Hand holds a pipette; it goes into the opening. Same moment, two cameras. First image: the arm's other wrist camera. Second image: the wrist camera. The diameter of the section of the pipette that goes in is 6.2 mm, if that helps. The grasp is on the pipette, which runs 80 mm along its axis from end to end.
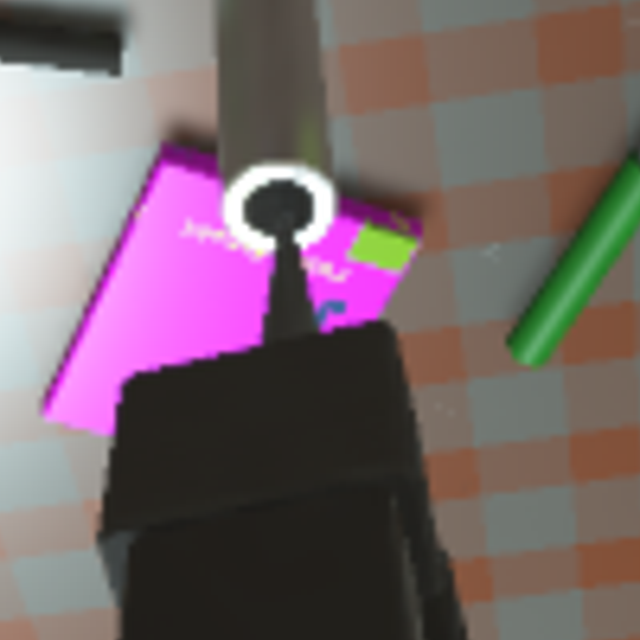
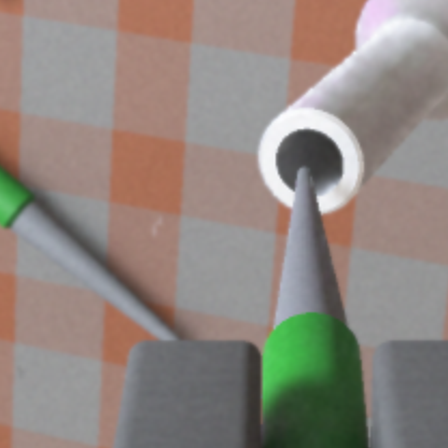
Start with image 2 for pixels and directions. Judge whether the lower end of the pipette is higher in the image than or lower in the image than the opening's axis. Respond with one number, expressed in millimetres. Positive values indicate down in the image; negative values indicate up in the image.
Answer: 0.6
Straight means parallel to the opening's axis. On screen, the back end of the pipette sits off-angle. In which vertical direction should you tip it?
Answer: Up
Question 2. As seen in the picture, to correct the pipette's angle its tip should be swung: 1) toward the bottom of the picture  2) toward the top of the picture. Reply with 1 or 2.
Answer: 1
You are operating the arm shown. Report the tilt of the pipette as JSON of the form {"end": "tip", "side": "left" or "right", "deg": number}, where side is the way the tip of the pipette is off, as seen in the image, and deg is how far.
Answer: {"end": "tip", "side": "left", "deg": 18}
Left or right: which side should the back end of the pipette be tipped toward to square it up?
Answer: Left
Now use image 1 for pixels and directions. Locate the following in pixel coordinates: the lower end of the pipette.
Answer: [286, 218]
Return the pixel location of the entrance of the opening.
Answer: [278, 209]
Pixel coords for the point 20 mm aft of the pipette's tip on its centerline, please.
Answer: [289, 305]
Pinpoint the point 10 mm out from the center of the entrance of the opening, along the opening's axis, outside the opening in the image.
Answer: [283, 281]
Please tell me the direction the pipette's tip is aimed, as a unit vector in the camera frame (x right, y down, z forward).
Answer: [0.00, -0.39, 0.92]
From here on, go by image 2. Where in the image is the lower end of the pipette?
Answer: [304, 173]
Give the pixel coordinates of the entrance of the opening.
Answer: [309, 163]
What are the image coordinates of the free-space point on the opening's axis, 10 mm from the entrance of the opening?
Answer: [277, 194]
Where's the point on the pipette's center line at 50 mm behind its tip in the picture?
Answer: [314, 422]
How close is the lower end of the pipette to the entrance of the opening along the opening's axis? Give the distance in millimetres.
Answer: 1.5 mm
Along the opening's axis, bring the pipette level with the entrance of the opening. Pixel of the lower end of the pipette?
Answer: [308, 168]
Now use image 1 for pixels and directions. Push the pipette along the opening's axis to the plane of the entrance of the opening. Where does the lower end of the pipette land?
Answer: [285, 208]
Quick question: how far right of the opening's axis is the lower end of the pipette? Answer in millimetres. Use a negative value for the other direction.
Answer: 0.6
